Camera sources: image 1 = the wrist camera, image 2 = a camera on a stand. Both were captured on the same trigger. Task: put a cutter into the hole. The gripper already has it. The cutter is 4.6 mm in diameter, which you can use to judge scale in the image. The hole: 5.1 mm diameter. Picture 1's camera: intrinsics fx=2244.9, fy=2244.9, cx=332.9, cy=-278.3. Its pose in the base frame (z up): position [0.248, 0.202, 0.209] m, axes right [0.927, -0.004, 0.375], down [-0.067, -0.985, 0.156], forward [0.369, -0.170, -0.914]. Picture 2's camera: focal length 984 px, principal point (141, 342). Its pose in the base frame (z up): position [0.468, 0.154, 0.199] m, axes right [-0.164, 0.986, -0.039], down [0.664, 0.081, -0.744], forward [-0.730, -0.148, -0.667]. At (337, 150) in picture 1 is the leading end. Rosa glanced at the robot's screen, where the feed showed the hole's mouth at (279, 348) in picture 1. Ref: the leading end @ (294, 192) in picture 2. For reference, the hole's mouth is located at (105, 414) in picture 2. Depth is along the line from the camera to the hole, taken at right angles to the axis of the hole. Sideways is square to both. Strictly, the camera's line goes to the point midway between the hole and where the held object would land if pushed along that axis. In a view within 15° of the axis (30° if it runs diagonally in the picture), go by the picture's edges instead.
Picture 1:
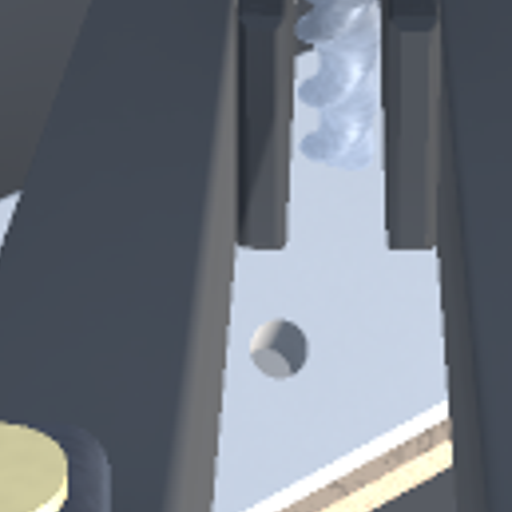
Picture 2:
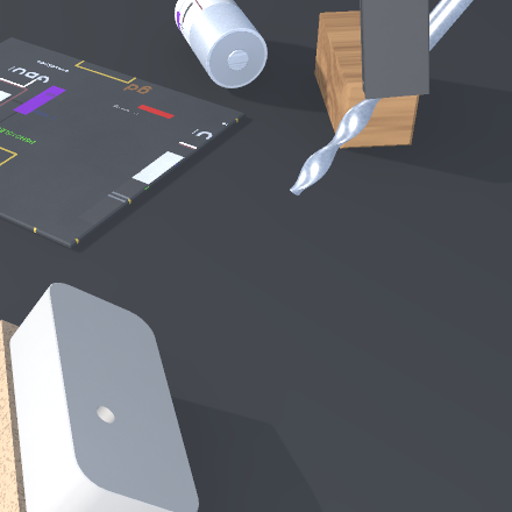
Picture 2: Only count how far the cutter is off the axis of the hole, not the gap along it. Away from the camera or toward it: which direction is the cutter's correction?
Toward the camera.
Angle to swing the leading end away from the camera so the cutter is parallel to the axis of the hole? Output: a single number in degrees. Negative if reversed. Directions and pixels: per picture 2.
7
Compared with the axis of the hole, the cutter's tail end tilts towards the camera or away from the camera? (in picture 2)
Away
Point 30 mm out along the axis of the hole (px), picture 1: (315, 280)
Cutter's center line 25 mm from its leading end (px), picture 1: (338, 22)
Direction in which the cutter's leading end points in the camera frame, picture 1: [0.00, 0.44, 0.90]
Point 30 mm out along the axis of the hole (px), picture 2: (181, 326)
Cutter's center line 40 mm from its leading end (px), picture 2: (434, 27)
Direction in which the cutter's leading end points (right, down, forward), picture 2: [-0.59, 0.71, 0.37]
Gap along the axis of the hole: 68 mm
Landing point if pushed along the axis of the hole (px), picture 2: (109, 409)
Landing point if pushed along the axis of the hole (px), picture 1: (248, 345)
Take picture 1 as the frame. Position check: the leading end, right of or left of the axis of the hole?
Left
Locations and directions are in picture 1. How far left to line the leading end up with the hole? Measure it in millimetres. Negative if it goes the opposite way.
-3
